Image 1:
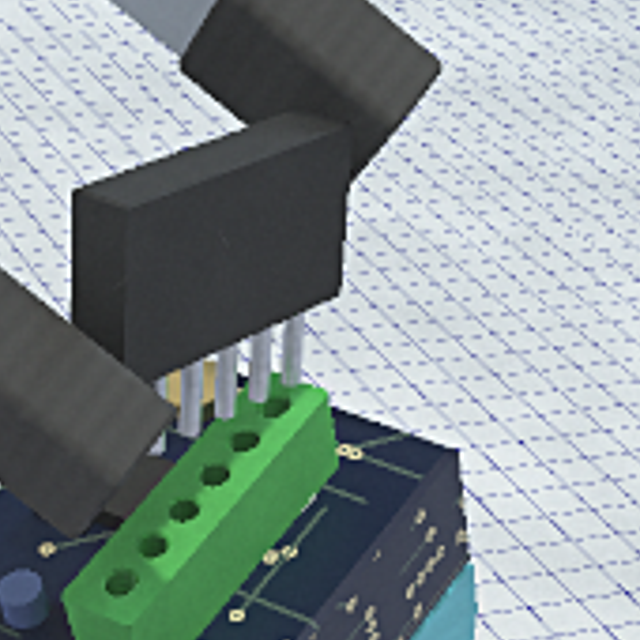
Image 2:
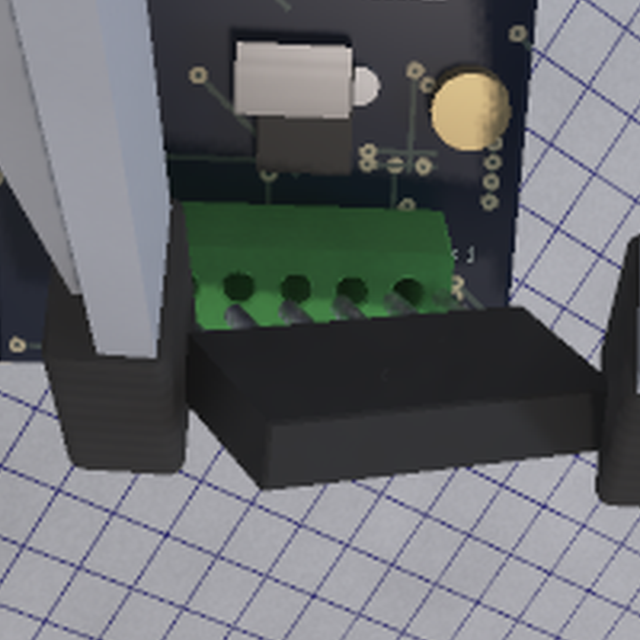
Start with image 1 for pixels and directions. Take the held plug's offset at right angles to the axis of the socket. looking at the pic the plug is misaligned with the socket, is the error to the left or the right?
to the right

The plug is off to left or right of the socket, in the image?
Right

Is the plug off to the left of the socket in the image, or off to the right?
It's off to the right.

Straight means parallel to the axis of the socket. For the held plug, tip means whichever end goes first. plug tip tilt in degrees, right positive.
-14

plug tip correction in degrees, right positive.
14

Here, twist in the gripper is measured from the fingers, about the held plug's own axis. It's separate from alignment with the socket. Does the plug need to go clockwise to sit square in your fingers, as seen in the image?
No

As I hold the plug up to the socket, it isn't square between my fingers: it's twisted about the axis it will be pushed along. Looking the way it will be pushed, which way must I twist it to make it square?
Counterclockwise

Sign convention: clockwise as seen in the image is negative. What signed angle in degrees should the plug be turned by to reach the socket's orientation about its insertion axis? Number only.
4

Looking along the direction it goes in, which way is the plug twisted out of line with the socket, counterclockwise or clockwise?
It's twisted 4° clockwise out of line.

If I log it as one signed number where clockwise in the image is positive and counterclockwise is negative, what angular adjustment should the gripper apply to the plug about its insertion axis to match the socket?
-4°

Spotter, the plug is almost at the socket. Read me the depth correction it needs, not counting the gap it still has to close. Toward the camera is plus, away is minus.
+3 mm

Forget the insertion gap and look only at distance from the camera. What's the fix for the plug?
Move it toward the camera.

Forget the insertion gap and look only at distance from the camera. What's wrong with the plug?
Too far from the camera.

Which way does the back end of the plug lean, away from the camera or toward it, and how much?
Away from the camera, 16 degrees.

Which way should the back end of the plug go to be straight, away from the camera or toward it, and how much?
Toward the camera, 16 degrees.
